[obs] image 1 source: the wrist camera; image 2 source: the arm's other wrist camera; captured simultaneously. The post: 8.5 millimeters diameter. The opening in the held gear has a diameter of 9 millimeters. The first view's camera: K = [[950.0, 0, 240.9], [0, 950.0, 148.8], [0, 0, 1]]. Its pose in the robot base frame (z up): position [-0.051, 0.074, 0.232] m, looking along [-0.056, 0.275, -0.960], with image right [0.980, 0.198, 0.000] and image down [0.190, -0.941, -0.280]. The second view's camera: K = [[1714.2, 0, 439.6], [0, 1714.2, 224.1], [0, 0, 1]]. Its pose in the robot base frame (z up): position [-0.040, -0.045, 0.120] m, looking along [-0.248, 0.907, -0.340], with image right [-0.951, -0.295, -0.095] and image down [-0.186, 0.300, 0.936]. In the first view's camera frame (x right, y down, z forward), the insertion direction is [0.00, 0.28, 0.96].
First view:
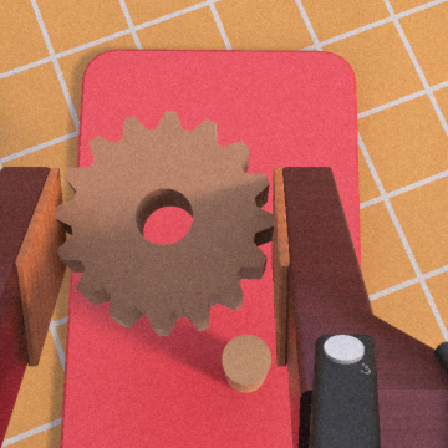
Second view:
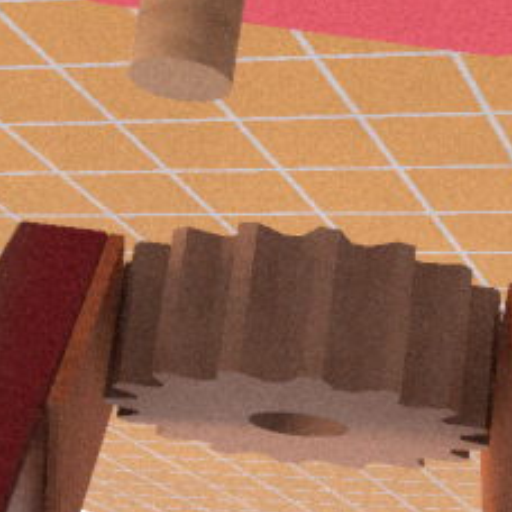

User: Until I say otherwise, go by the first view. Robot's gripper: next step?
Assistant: Shift the held gear 13.0 mm right and 20.4 mm toward the bottom of the picture. Then guide it straight on.
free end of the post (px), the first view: [246, 359]
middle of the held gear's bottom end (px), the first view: [170, 232]
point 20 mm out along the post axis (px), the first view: [247, 350]
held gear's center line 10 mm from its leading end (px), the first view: [165, 219]
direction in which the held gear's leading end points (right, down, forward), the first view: [0.00, 0.28, 0.96]
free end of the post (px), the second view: [179, 80]
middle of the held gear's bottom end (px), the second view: [315, 289]
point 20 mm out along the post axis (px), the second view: [142, 313]
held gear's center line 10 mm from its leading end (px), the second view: [301, 395]
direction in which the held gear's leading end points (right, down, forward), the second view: [0.09, -0.94, 0.34]
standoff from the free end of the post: 10.0 mm
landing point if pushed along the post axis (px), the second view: [327, 187]
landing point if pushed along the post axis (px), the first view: [174, 243]
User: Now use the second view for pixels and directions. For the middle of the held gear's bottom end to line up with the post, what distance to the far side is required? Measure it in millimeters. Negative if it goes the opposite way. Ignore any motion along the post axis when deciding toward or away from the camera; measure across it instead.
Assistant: -19.7
